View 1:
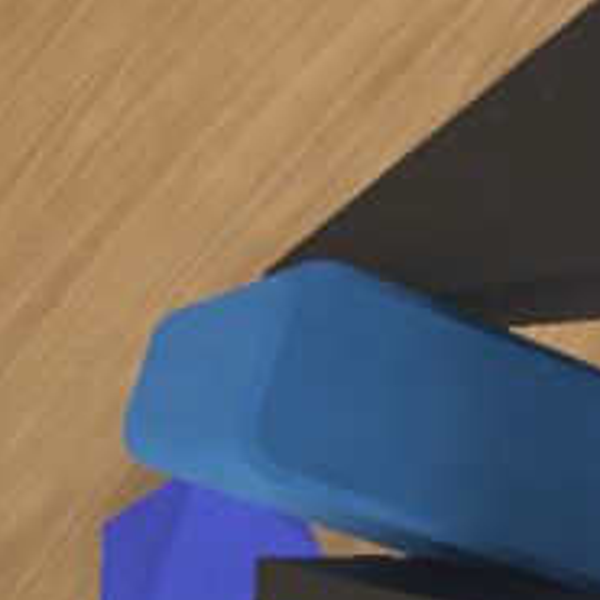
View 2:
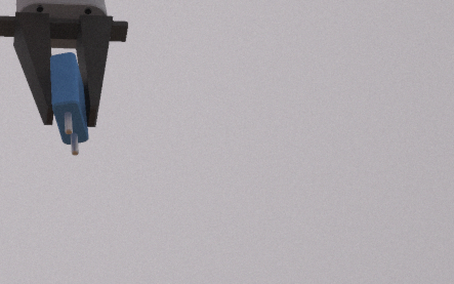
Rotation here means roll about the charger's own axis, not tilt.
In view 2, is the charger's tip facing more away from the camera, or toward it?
Toward

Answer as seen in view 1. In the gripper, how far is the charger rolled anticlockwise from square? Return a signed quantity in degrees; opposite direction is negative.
-17
